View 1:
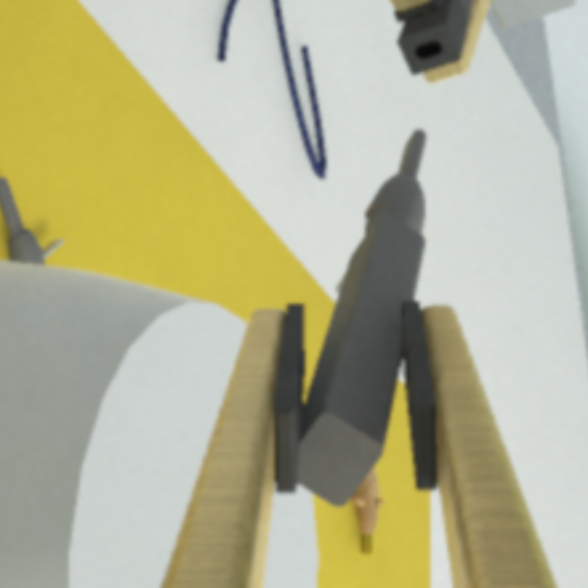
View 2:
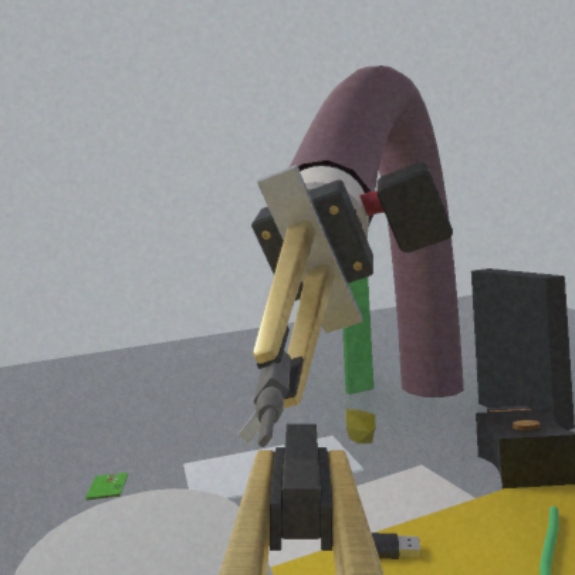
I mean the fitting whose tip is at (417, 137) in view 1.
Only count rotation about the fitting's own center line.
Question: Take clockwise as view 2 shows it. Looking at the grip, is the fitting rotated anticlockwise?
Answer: Yes
